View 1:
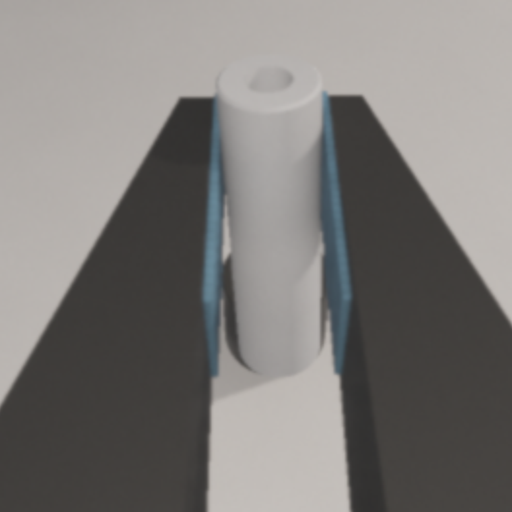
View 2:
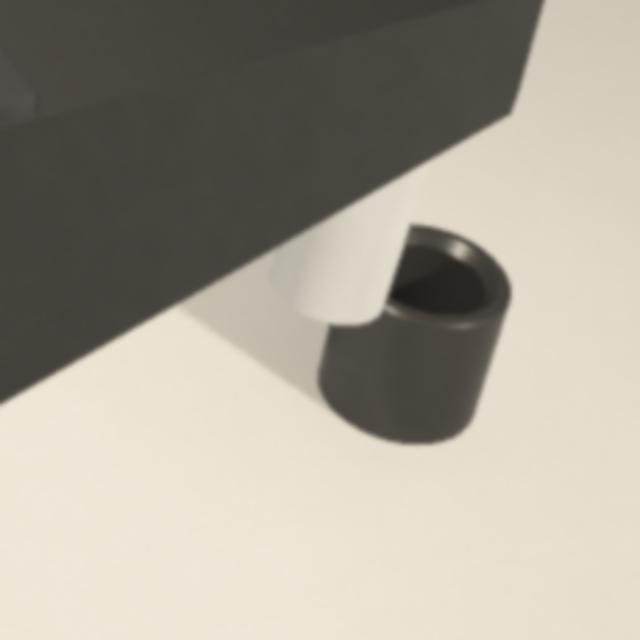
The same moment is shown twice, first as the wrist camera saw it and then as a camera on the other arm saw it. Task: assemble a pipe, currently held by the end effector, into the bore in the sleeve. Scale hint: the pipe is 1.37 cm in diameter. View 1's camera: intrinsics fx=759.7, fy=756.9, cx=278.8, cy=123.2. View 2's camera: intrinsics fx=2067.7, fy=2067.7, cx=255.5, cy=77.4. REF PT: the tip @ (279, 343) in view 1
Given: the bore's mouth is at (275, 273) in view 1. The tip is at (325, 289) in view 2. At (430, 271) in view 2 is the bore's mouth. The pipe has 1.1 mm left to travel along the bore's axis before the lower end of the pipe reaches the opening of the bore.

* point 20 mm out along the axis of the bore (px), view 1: (276, 199)
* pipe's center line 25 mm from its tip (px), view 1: (275, 236)
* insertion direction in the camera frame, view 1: [-0.01, 0.75, 0.66]
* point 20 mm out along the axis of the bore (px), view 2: (470, 134)
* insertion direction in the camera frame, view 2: [-0.18, 0.84, 0.51]
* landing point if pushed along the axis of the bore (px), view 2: (324, 297)
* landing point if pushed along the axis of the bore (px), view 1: (279, 346)
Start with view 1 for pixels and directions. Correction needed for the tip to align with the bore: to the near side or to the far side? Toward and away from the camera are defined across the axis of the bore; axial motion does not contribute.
far side
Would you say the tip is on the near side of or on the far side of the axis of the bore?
near side
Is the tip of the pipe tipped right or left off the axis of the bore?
right
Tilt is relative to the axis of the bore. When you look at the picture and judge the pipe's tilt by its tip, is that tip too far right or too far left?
The tip is too far right.
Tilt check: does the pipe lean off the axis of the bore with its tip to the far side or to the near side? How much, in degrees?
5.0° to the near side
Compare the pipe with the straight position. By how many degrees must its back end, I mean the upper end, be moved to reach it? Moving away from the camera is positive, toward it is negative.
-5.0°
